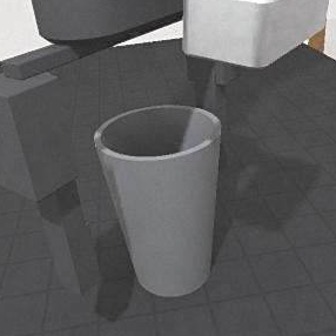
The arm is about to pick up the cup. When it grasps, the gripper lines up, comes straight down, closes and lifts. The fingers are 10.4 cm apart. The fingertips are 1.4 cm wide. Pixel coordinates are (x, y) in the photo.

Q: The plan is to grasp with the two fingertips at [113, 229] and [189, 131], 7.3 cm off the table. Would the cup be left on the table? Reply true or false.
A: false
